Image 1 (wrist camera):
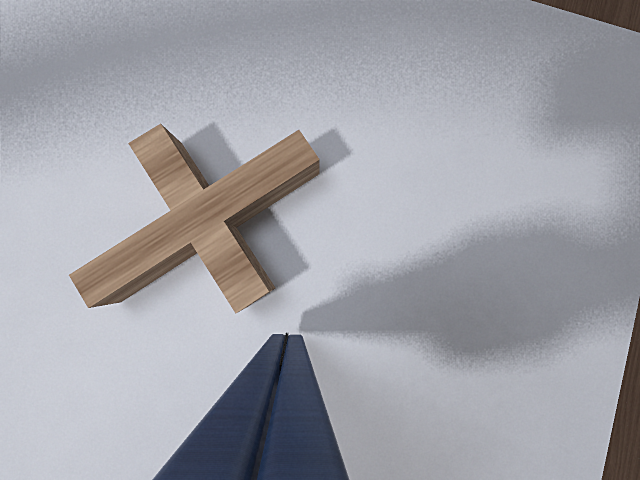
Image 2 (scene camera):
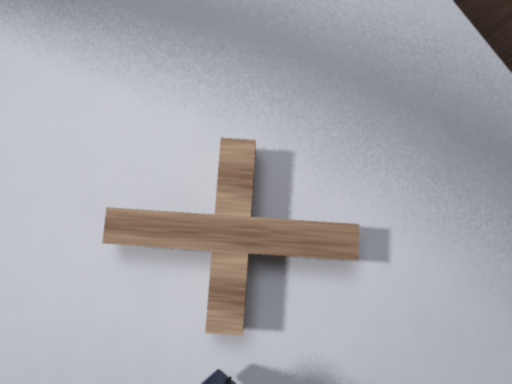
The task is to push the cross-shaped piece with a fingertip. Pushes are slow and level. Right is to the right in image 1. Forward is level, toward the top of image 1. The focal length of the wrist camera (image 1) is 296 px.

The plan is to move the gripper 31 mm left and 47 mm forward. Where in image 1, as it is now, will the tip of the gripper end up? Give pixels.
[227, 248]

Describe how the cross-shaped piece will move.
It slides along with almost no turn.

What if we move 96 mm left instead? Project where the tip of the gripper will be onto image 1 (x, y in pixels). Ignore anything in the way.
[96, 342]

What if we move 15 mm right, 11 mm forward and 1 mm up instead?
[315, 320]
